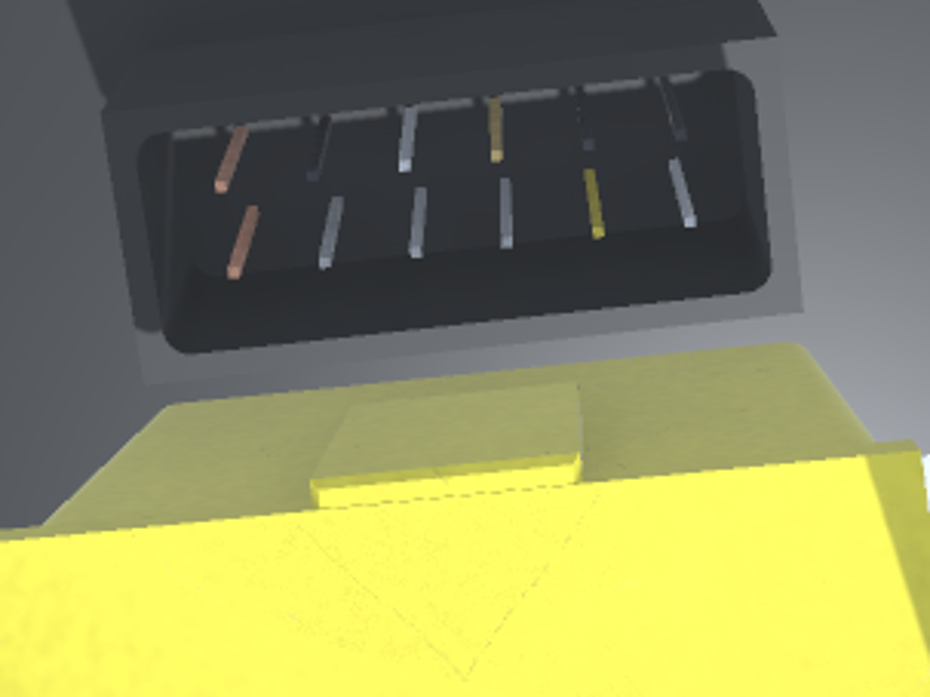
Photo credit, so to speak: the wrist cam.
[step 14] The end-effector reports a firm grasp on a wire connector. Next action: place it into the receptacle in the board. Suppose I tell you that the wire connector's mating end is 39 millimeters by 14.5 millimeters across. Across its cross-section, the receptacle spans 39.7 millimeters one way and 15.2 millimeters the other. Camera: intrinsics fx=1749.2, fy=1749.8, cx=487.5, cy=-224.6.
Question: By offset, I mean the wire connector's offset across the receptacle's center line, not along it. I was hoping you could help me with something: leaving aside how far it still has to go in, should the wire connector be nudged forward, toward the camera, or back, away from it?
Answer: forward
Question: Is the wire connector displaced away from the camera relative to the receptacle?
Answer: Yes
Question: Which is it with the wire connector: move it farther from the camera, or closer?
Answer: Move it closer to the camera, 12 mm.
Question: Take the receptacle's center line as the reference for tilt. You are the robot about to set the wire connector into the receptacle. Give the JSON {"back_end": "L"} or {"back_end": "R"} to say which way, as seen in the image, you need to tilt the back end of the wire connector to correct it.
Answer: {"back_end": "R"}
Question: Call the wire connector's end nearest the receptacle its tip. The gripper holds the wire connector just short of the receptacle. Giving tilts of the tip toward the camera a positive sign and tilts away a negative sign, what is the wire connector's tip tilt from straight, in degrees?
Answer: -17.4°
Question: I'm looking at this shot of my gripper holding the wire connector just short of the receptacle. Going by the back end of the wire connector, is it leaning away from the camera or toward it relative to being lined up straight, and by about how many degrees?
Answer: Toward the camera, 17.4°
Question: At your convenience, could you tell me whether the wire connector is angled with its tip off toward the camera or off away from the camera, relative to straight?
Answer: Away
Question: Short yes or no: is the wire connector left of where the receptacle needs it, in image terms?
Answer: No
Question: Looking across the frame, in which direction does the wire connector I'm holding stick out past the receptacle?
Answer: To the right.
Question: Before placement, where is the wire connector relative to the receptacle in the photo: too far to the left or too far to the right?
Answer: It's too far to the right.
